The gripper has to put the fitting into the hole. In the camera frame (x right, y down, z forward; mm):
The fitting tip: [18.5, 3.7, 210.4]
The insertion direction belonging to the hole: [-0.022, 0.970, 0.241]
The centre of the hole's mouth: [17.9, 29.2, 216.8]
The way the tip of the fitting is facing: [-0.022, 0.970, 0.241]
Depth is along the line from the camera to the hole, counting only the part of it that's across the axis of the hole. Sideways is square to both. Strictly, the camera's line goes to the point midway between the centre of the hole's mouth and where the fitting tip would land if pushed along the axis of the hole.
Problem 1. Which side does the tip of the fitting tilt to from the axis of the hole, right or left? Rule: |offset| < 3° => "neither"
neither
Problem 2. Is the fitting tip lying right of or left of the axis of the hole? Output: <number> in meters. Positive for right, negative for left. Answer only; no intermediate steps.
0.000
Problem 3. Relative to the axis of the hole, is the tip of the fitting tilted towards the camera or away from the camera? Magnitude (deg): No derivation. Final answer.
0°
